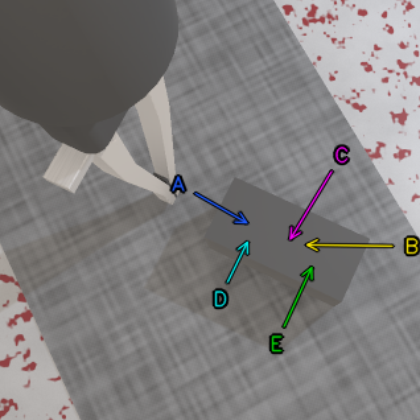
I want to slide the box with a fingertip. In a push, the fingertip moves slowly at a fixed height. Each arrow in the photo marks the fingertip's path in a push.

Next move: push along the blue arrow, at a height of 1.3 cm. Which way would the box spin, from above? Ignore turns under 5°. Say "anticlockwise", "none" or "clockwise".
none
